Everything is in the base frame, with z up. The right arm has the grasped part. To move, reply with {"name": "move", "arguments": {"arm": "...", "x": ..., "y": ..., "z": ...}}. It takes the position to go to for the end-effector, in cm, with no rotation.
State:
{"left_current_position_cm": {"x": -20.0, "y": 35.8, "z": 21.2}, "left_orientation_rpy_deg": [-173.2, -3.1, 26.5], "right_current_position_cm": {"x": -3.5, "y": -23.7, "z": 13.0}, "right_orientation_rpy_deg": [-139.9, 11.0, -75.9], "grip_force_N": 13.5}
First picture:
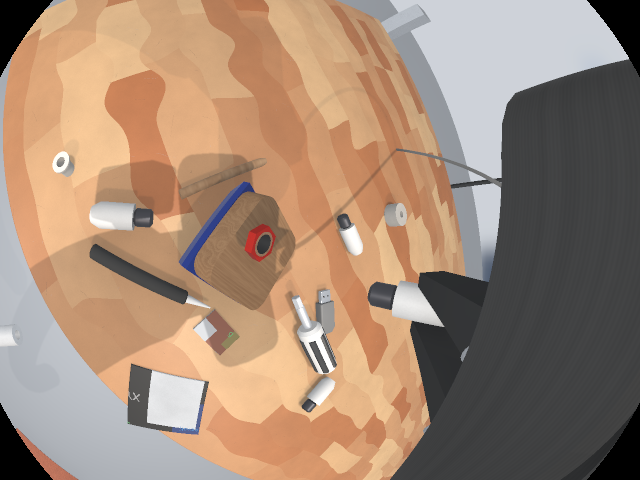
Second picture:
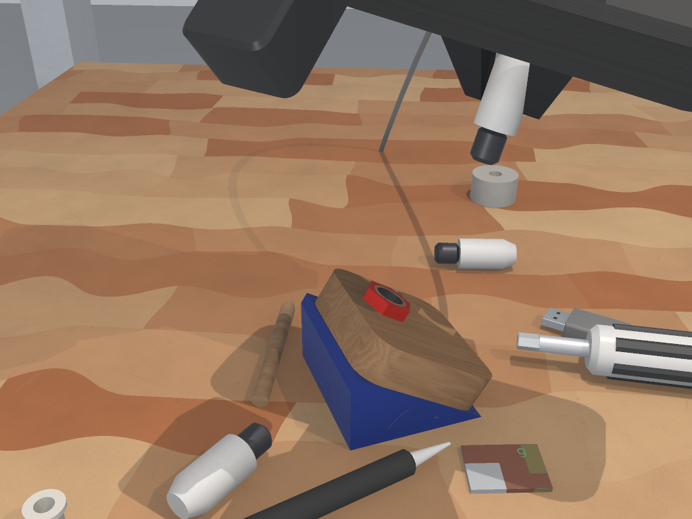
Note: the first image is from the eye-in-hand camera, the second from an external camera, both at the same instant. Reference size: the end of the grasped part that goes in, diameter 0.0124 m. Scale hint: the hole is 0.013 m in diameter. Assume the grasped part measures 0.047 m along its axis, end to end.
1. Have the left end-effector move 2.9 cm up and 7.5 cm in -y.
{"name": "move", "arguments": {"arm": "left", "x": -20.0, "y": 28.3, "z": 24.1}}
